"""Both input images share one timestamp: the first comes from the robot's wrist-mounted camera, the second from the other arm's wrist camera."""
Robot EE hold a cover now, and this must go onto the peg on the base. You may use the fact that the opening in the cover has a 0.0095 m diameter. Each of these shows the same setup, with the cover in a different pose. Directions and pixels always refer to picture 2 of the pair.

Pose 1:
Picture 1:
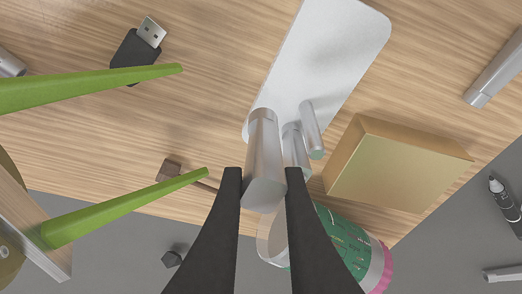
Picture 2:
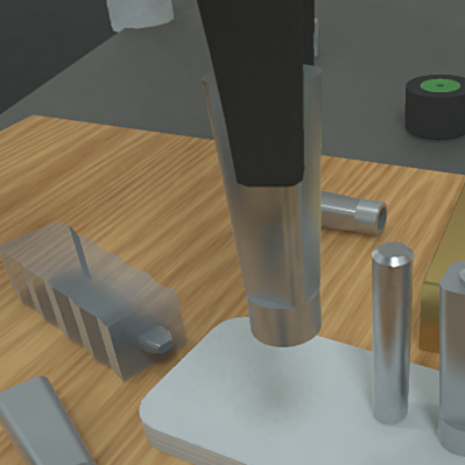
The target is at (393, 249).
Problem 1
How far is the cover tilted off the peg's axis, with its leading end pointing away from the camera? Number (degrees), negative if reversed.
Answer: 0
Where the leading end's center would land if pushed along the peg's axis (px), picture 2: (286, 326)
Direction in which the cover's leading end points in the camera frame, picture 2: [0.04, 0.80, 0.60]

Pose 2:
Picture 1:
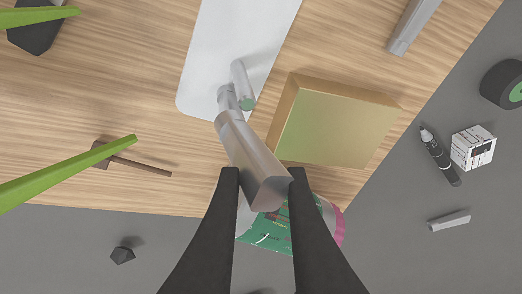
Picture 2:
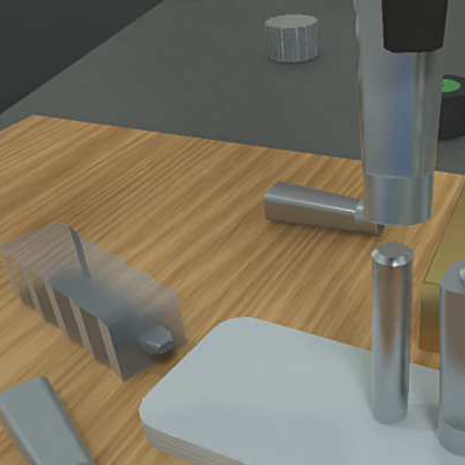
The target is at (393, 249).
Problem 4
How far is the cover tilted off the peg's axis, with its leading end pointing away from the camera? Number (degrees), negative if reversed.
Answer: -13
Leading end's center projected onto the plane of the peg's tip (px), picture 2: (396, 276)
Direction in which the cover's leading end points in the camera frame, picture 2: [0.02, 0.92, 0.40]

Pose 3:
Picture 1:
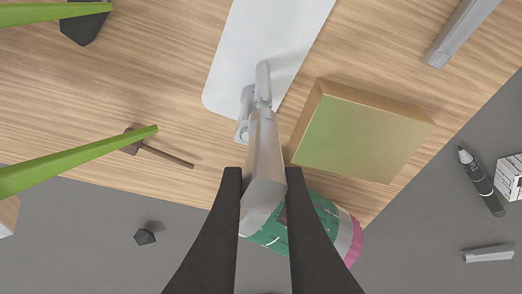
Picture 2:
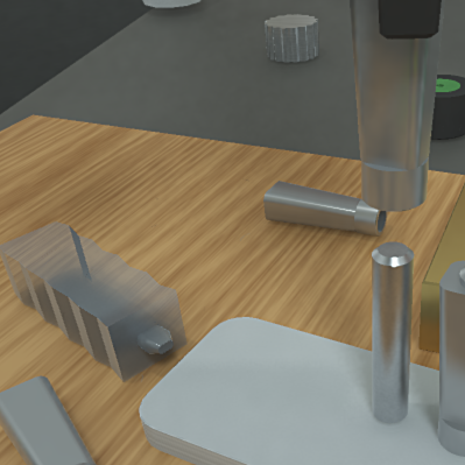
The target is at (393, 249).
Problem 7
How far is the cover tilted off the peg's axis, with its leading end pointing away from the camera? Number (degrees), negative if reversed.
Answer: 0
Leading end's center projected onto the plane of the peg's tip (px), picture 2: (393, 249)
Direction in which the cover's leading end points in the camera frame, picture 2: [0.04, 0.80, 0.60]

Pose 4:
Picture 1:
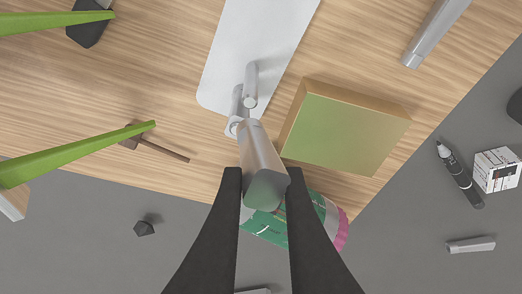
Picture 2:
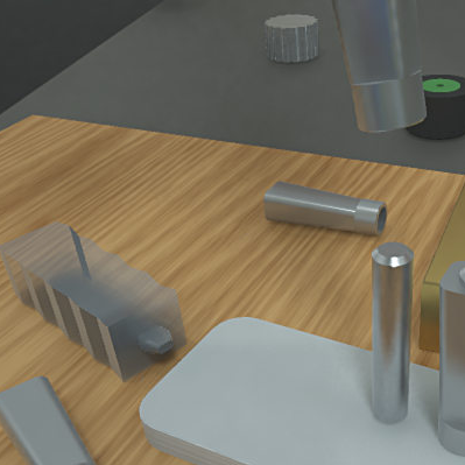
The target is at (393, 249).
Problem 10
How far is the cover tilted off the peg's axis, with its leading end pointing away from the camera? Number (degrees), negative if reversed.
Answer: -9
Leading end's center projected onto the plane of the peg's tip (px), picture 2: (390, 246)
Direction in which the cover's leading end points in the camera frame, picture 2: [0.19, 0.87, 0.45]
